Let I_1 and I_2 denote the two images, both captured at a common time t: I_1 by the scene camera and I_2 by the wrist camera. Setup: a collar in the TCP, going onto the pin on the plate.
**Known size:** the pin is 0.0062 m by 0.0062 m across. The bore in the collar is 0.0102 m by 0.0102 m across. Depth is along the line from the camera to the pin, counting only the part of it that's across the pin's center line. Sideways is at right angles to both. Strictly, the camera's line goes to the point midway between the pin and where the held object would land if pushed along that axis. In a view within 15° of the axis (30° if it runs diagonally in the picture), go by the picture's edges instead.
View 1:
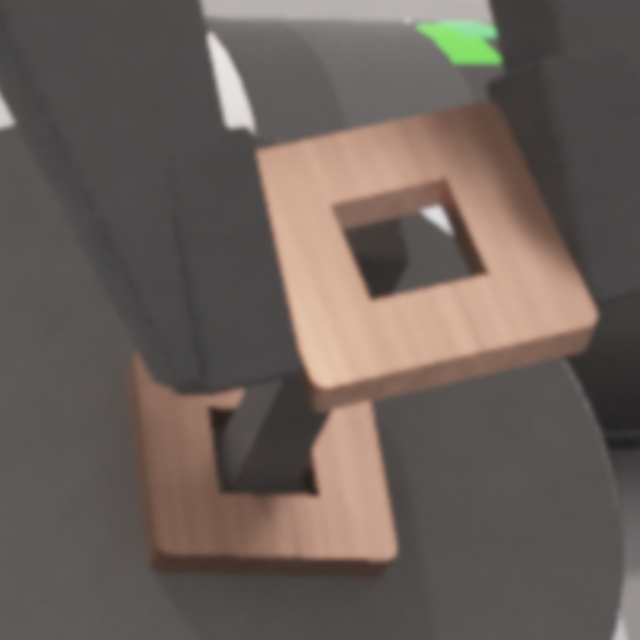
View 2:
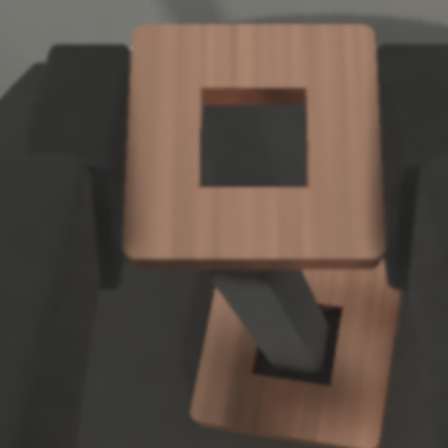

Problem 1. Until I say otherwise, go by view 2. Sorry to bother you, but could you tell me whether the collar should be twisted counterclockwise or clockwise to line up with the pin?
Clockwise
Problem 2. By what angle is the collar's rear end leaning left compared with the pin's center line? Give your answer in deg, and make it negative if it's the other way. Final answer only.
-9
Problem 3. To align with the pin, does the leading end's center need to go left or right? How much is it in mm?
Left, 5.3 mm
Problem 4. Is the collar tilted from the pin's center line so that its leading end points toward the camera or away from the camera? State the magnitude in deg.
Away, 6 degrees
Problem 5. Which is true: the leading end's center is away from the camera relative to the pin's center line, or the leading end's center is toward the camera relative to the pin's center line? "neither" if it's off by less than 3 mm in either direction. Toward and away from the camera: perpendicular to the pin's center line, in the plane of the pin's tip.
Away
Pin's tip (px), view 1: (371, 228)
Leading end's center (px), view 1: (402, 267)
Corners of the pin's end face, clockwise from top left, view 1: (337, 202), (395, 205), (405, 254), (345, 251)
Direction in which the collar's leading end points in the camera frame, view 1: [0.03, 0.52, 0.85]
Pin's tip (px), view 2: (245, 251)
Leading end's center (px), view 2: (253, 152)
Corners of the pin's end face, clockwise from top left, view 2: (224, 223), (275, 229), (266, 281), (214, 274)
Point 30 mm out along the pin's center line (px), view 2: (172, 129)
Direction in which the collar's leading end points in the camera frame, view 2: [0.00, 0.41, 0.91]
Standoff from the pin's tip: 5.7 mm
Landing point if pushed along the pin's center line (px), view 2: (263, 173)
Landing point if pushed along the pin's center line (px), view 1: (382, 307)
